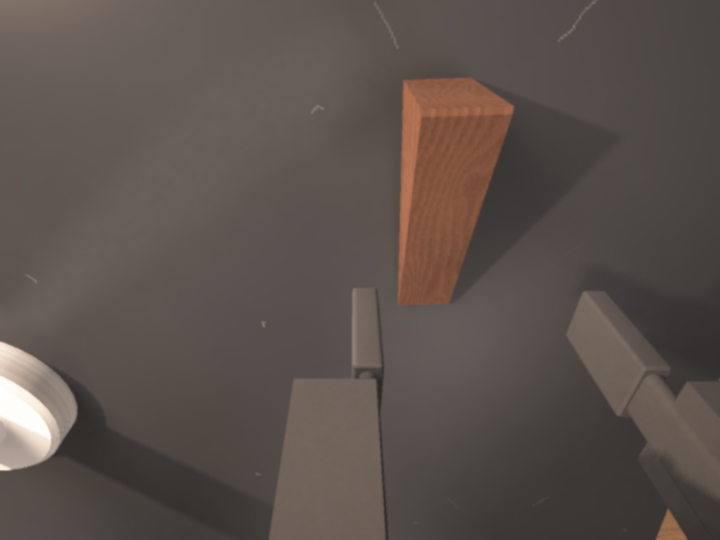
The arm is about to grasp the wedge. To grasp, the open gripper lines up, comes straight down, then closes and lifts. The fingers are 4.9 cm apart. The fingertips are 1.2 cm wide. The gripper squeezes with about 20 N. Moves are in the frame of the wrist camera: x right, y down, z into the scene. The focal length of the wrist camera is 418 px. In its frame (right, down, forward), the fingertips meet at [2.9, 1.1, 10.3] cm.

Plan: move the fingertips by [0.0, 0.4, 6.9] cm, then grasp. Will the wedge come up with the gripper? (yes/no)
no

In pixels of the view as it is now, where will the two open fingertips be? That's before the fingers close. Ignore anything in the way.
[368, 304] and [486, 306]

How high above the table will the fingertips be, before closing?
2.6 cm
